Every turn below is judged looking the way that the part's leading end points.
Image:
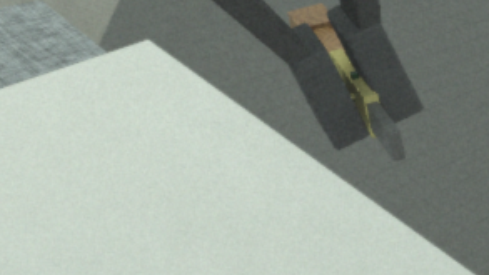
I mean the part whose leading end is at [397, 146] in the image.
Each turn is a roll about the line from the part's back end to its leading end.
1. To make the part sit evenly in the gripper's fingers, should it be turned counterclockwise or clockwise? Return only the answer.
Clockwise
